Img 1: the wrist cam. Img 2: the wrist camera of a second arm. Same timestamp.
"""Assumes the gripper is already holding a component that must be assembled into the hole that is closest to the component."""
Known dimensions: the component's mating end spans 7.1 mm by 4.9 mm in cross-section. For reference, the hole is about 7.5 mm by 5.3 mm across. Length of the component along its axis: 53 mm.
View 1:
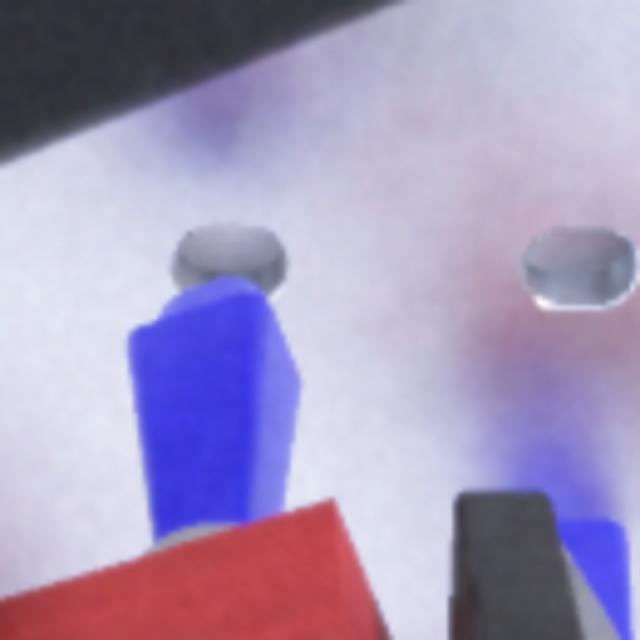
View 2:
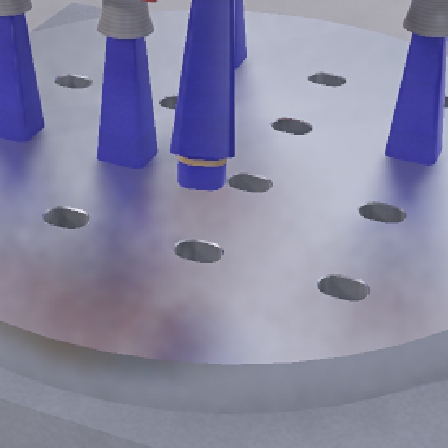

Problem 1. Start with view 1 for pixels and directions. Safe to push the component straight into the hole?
Not yet. Swing the component's tail end 6 degrees towards the camera, pivoting on its tip. Turn it 20 degrees clockwise, as seen from its tail end. Move the component 1.0 mm right and 2.2 mm away from the camera. Then push it straight in.
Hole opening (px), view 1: (230, 266)
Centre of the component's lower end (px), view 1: (214, 316)
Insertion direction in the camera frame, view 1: [0.00, -0.52, 0.86]
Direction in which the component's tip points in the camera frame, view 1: [-0.01, -0.61, 0.79]
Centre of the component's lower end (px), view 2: (200, 183)
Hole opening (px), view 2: (198, 250)
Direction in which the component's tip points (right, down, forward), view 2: [-0.06, 0.90, 0.43]
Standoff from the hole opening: 13.5 mm
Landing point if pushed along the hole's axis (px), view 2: (199, 259)
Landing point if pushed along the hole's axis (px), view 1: (215, 234)
